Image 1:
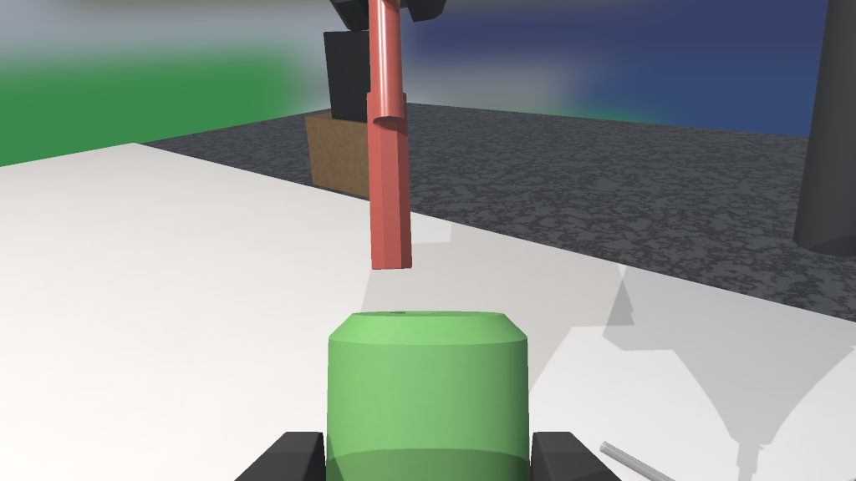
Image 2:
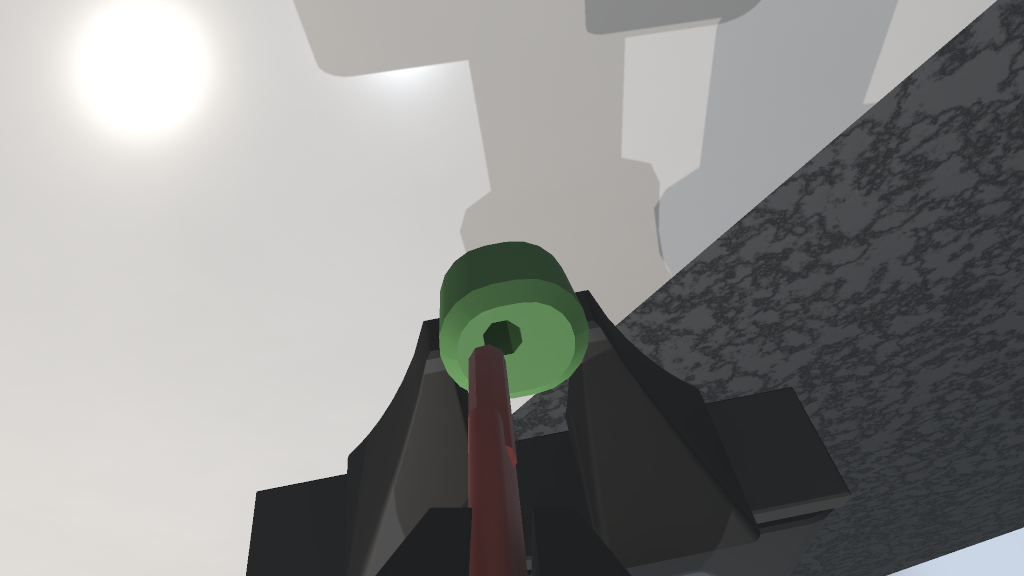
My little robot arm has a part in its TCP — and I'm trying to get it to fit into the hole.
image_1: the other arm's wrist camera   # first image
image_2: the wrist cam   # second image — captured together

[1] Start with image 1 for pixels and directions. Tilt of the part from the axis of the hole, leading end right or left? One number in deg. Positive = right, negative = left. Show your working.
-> Leading end at (391, 269)
20 mm back along its center line: (385, 58)
If it were straight, that would be at (393, 61)
The difference has a component of 7.8 px left
At about 10.5 px/mm, that's 7.8 / 10.5 = 0.7 mm
Its rear end leans asin(0.7 / 20) = 2° that way, so its leading end points right
Answer: 2

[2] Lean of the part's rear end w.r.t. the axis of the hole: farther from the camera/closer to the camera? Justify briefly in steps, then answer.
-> If it were straight, the part would be seen about 92° from end-on
It's seen about 91° from end-on
Its rear end leans 92 - 91 = 1° closer to the camera, so its leading end points farther from the camera
Answer: closer
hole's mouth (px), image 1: (413, 312)
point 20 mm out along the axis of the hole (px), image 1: (414, 102)
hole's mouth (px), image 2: (502, 338)
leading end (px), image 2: (487, 359)
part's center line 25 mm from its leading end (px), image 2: (498, 543)
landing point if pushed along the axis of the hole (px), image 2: (484, 342)
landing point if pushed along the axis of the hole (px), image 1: (391, 312)

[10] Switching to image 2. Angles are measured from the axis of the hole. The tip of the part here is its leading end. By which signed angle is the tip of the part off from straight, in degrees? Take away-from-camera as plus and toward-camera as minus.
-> -2°

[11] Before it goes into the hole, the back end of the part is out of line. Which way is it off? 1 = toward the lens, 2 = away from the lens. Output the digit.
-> 2
